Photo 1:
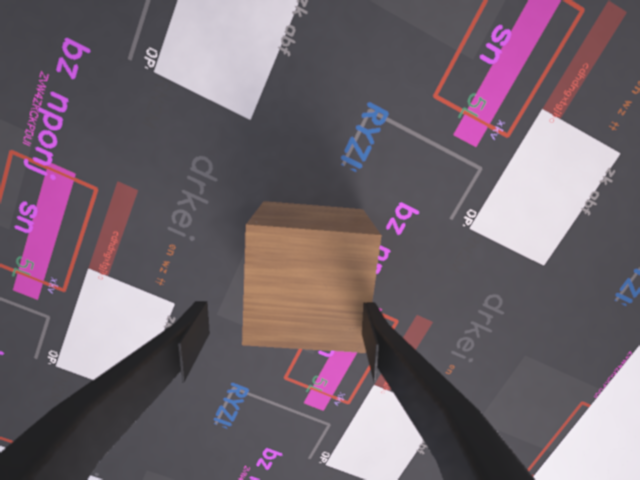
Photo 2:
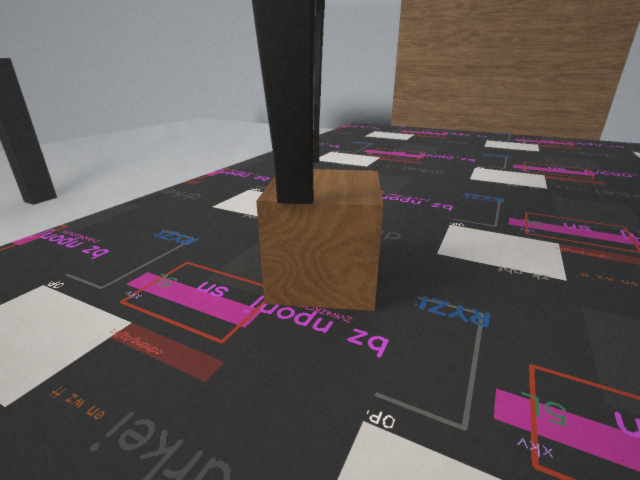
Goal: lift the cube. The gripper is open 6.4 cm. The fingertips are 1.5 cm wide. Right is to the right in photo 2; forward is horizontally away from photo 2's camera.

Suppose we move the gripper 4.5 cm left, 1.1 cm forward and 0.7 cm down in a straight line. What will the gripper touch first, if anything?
The cube
